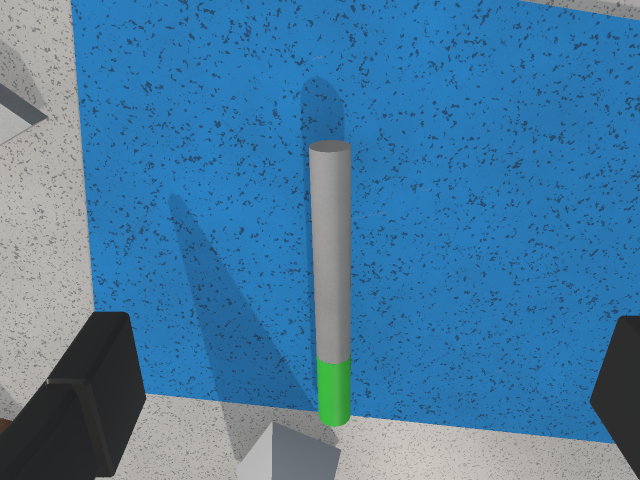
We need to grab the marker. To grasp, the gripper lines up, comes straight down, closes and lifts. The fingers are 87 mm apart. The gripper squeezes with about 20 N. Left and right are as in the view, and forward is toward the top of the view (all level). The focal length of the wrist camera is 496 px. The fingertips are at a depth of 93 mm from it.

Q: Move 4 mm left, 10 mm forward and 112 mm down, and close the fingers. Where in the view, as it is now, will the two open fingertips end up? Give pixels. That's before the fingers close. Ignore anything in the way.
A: (219, 138) and (448, 140)

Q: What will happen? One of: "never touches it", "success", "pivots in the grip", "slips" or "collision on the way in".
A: success

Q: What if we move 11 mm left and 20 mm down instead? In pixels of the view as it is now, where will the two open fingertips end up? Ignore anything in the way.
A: (117, 296) and (505, 299)

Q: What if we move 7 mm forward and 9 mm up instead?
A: (114, 361) and (639, 365)

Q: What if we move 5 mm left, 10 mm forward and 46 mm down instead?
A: (171, 211) and (505, 214)

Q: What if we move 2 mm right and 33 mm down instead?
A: (188, 268) and (540, 270)
